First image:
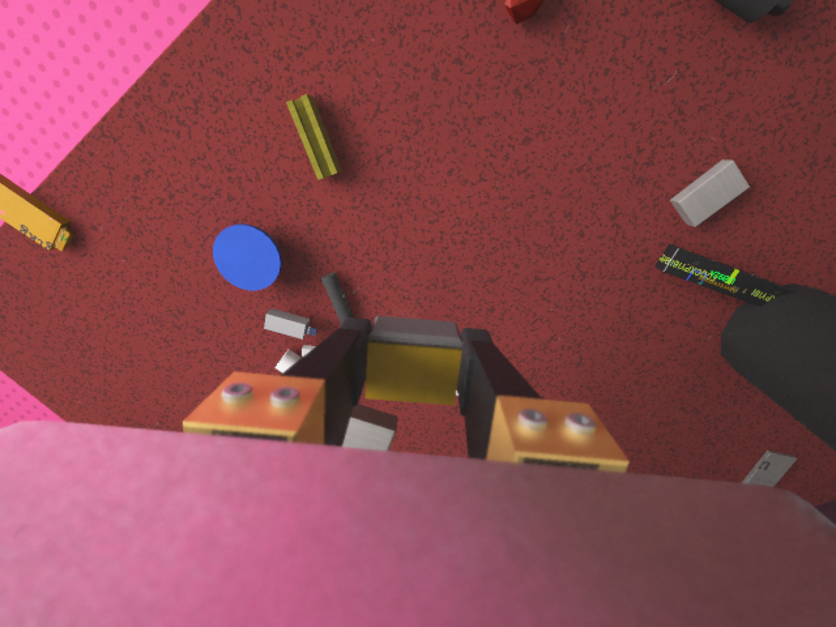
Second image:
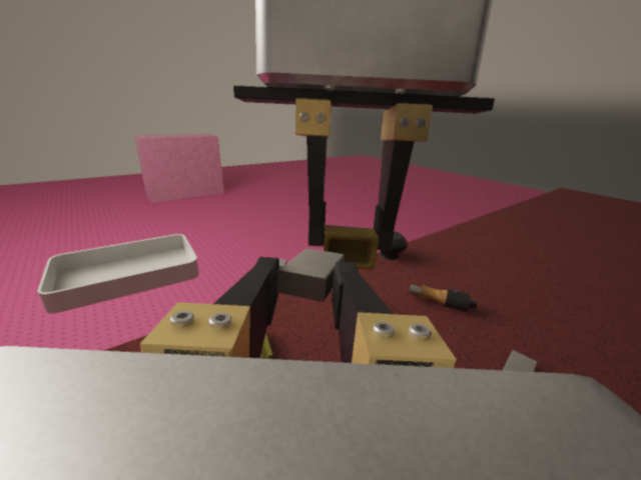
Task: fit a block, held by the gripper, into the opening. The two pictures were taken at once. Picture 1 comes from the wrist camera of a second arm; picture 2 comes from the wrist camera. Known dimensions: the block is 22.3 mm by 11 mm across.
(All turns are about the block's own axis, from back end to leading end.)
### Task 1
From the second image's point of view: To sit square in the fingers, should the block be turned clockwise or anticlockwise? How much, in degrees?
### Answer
0.1° anticlockwise
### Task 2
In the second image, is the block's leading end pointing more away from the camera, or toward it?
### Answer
Away
